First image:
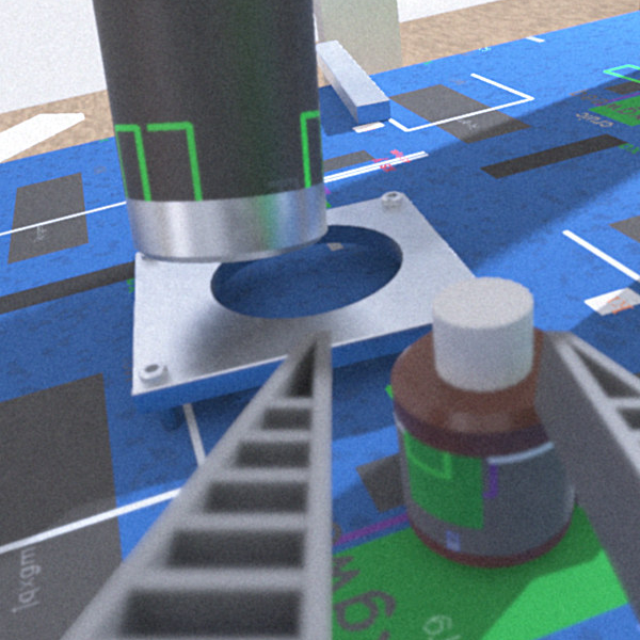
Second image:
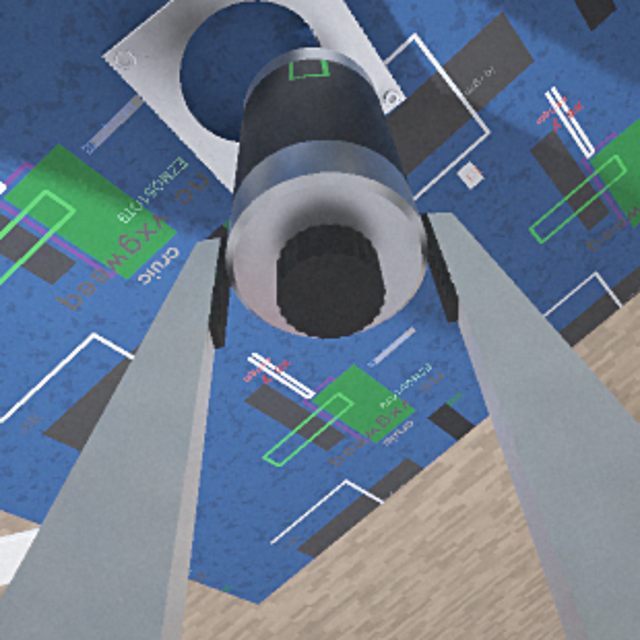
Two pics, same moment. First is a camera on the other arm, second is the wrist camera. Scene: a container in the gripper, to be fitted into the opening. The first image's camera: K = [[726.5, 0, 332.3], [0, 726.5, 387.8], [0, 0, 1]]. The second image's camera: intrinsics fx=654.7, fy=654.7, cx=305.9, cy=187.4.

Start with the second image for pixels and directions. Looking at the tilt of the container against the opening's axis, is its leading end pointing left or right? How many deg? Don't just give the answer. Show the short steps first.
Leading end at (311, 111)
50 mm back along its center line: (318, 175)
If it were straight, that would be at (358, 170)
The difference has a component of 38.5 px left
At about 3.11 px/mm, that's 38.5 / 3.11 = 12.4 mm
Its back end leans asin(12.4 / 50) = 14° that way, so its leading end points right
Final answer: Right, 14°

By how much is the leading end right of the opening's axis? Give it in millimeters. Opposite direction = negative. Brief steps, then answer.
Leading end at (311, 111), opening at (254, 75)
Gap along the axis ≈ 15.9 mm
Pushed straight in, it lands at (299, 96)
Its miss has a component of 45.1 px right
Scale that way ≈ 2.53 px/mm
Offset = 45.1 / 2.53 = 17.8 mm
Final answer: 17.8

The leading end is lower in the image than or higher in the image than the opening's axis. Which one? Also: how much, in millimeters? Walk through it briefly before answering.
Leading end at (311, 111), opening at (254, 75)
Gap along the axis ≈ 15.9 mm
Pushed straight in, it lands at (299, 96)
Its miss has a component of 25.7 px down in the image
Scale that way ≈ 2.47 px/mm
Offset = 25.7 / 2.47 = 10.4 mm
Final answer: Lower, 10.4 mm

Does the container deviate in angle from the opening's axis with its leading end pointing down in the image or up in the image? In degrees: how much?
Up, 1°

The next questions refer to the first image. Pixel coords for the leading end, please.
(232, 242)

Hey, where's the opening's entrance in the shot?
(305, 266)

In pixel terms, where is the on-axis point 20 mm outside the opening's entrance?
(293, 200)

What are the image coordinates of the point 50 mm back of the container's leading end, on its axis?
(208, 30)

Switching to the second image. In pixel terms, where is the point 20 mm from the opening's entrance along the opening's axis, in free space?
(266, 93)

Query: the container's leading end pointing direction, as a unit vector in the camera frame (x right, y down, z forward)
[-0.04, -0.50, 0.87]

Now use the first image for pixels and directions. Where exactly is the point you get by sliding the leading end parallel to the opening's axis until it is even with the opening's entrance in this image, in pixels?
(245, 295)
